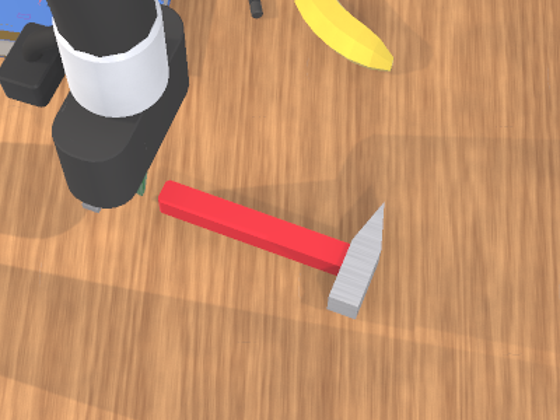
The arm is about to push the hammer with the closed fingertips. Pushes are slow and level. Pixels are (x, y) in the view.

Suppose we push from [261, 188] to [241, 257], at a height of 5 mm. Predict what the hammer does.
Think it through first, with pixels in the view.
In the view, it goes mostly down.
The center of mass is at [347, 263].
The push's line passes left of the center of mass.
Pushing down, left of the center of mass, turns it counterclockwise.
Answer: It slides, and turns counterclockwise by about 25° (seen from above).
